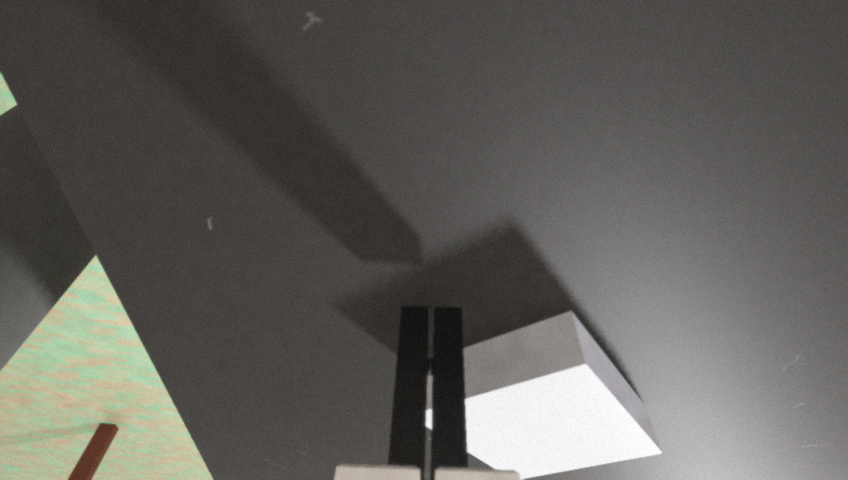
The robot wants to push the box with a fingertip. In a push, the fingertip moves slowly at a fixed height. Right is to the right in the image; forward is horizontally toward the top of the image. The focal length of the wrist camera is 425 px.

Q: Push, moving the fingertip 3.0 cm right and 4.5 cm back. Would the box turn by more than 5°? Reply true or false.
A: false

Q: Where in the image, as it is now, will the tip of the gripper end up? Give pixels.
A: (506, 386)

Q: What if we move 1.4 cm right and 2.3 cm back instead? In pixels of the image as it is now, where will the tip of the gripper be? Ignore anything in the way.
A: (469, 355)
